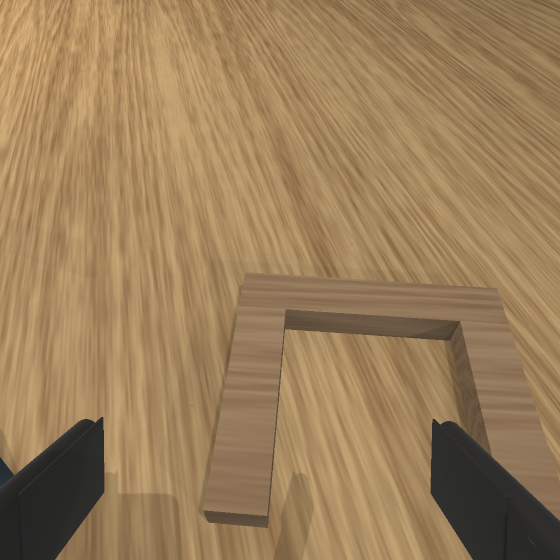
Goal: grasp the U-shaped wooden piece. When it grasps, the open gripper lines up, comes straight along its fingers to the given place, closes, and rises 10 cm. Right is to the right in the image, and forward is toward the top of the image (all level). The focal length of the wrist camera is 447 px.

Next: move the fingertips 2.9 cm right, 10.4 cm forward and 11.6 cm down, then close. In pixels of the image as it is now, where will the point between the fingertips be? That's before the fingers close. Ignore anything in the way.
[321, 354]

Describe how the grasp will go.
A finger hits the U-shaped wooden piece on the way in.

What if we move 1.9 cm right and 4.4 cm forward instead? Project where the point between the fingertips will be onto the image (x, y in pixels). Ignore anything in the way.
[329, 319]

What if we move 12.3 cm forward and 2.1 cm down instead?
[273, 212]

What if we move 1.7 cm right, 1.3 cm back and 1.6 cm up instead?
[343, 487]

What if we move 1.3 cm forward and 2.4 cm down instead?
[269, 442]
